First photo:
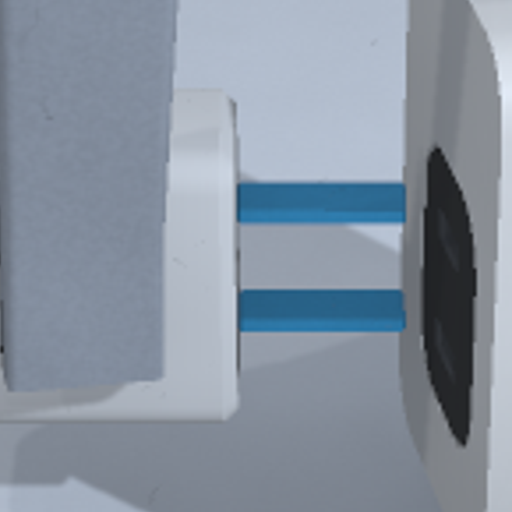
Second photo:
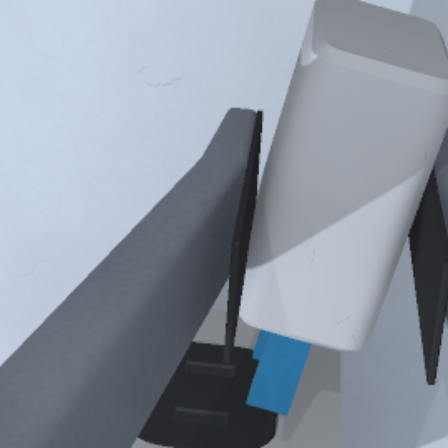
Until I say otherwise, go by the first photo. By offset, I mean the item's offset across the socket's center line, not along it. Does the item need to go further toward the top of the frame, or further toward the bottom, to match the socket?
Further toward the bottom
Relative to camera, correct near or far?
Near
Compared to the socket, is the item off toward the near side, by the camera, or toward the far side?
Toward the far side, 8.7 mm.
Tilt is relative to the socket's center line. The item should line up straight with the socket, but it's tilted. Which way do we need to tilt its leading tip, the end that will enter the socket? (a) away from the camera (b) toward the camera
a
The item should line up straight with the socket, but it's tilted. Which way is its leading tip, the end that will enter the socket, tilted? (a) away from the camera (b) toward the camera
b
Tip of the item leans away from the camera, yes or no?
No
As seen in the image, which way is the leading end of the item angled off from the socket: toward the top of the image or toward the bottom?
bottom
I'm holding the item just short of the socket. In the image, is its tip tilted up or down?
Down
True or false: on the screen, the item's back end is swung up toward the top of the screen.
True
